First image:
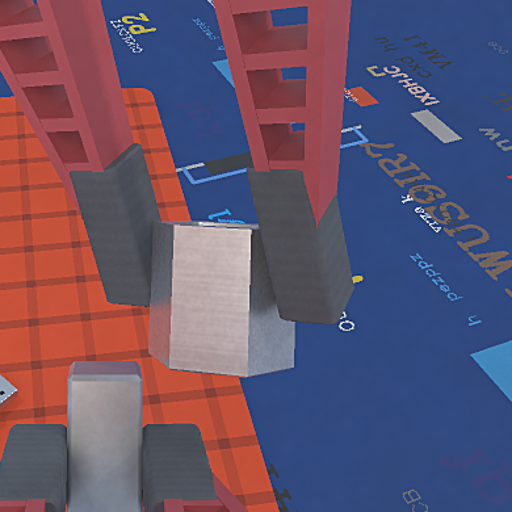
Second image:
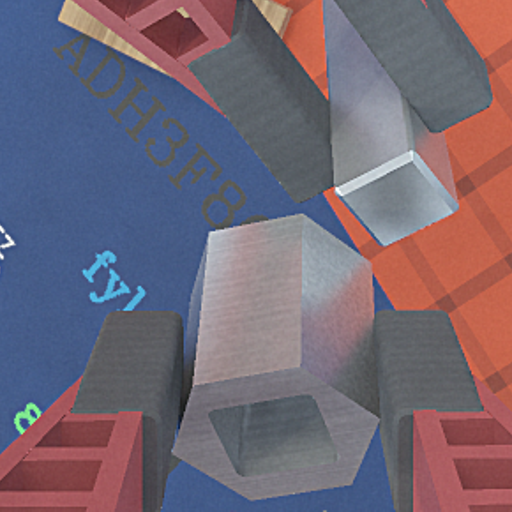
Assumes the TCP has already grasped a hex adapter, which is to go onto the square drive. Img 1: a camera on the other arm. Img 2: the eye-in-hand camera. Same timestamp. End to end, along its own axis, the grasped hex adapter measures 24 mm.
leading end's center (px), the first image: (219, 361)
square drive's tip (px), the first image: (105, 367)
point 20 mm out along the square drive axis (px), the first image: (105, 251)
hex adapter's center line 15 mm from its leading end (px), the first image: (221, 275)
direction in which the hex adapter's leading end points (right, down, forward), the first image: [-0.04, 0.99, -0.10]
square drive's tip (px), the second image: (397, 204)
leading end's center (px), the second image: (280, 278)
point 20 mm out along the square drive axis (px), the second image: (414, 325)
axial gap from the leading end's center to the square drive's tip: 0.6 mm
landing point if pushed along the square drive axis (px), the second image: (280, 275)
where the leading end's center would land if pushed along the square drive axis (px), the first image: (219, 364)

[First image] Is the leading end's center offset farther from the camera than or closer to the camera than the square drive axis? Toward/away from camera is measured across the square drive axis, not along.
farther

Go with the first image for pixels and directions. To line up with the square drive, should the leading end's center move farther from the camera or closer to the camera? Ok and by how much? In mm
3.2 mm closer

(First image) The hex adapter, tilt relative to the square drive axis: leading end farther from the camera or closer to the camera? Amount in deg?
0.4° closer

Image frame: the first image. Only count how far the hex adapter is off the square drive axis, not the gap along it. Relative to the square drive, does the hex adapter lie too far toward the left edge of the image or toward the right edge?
It lies too far toward the right edge.

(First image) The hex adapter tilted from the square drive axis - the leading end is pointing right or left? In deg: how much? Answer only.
2.3° left

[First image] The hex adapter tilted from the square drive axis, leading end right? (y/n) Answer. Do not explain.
no

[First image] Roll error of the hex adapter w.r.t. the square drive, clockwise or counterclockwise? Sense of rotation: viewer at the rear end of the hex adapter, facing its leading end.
clockwise

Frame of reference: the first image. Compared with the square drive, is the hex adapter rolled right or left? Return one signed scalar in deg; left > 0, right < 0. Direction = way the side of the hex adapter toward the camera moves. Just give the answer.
17.3

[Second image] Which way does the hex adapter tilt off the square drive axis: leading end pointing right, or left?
right
